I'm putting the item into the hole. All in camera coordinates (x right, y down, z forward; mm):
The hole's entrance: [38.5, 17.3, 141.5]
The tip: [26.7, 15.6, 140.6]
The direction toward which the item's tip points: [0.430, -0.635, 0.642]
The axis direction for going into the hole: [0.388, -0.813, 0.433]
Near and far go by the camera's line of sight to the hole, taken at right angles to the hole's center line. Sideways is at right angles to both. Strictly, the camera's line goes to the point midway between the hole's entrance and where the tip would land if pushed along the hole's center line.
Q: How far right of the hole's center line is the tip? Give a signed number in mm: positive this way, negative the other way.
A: -11.2
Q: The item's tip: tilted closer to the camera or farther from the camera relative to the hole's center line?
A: farther
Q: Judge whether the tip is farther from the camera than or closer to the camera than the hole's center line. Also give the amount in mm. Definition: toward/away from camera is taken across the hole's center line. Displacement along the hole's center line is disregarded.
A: closer, 2.4 mm
